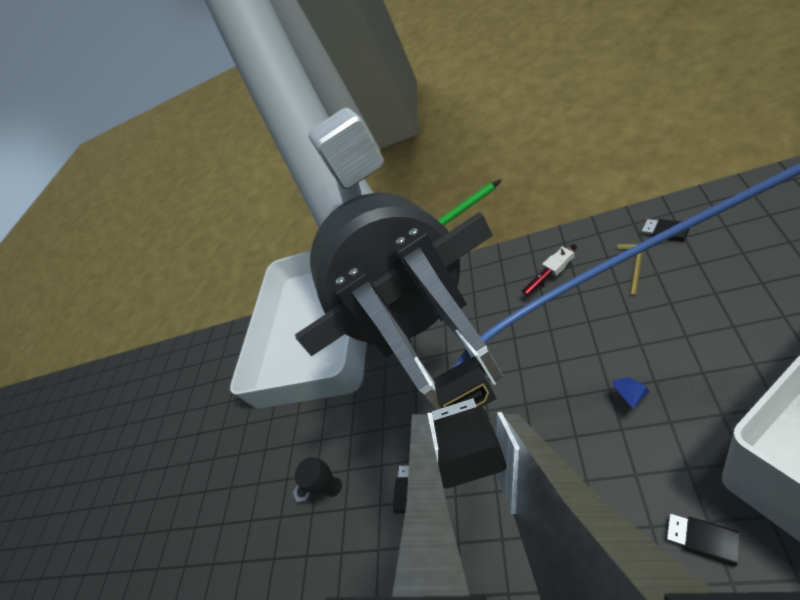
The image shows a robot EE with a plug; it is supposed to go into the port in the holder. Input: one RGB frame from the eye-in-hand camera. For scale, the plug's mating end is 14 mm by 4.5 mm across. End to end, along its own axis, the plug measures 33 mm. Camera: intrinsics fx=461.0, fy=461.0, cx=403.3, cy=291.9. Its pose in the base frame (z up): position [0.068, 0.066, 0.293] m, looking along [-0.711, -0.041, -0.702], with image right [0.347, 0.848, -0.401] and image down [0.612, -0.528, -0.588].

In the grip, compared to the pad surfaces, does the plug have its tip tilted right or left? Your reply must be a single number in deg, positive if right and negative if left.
0
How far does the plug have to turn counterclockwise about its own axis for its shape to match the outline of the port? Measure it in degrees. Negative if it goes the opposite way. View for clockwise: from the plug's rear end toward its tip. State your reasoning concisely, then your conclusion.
Across its tip, its midline runs from [433, 417] to [475, 404]
Matched to the port, that would run from [435, 421] to [473, 400]
So it's rolled about 12° clockwise
Answer: 12
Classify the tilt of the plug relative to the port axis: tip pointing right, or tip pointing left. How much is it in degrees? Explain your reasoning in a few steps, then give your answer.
Tip at [454, 410]
30 mm back along its center line: [469, 461]
If it were straight, that would be at [467, 462]
The difference has a component of 2.2 px right
At about 3.85 px/mm, that's 2.2 / 3.85 = 0.6 mm
Its rear end leans asin(0.6 / 30) = 1° that way, so its tip points left
Answer: Left, 1°
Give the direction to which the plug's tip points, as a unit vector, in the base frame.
[-0.82, 0.04, -0.57]
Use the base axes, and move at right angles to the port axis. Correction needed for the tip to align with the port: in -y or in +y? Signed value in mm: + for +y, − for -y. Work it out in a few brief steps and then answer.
Move right ≈ 5.0 mm, along [0.20, 0.96, -0.19]
Move away from the camera ≈ 1.3 mm, along [0.54, -0.27, -0.80]
y: 5.0 × 0.96 + 1.3 × -0.27 = 4.4 mm
Answer: 4.4
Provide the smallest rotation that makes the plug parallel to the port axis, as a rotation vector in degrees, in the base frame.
[1, 0, -1]
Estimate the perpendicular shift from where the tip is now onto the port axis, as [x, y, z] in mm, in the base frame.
[1.7, 4.5, -2.0]
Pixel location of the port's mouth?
[467, 401]
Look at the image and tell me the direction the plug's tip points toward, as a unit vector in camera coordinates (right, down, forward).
[-0.02, -0.19, 0.98]
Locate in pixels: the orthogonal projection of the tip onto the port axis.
[470, 410]
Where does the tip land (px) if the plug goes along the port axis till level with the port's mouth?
[452, 401]
